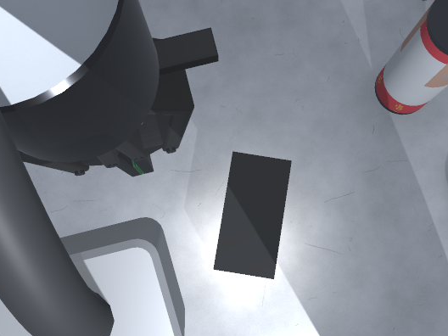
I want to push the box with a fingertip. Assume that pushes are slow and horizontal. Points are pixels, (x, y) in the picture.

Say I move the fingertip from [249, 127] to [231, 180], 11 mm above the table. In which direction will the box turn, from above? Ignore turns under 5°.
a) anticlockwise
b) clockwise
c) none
a
